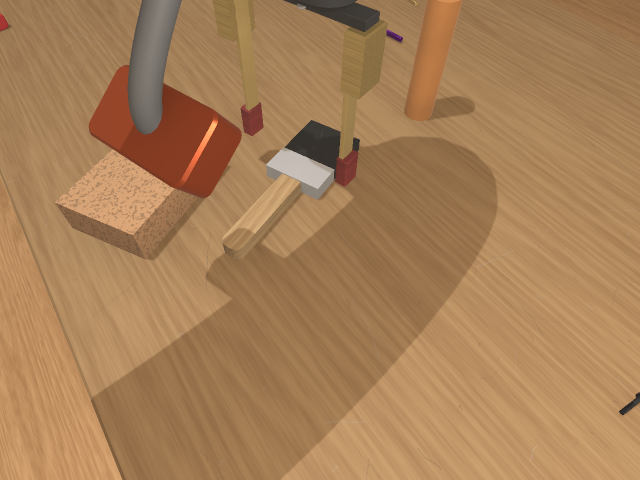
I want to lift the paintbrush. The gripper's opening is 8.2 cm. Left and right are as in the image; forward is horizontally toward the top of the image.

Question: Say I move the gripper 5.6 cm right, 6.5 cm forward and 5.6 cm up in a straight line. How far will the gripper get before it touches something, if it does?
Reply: All the way
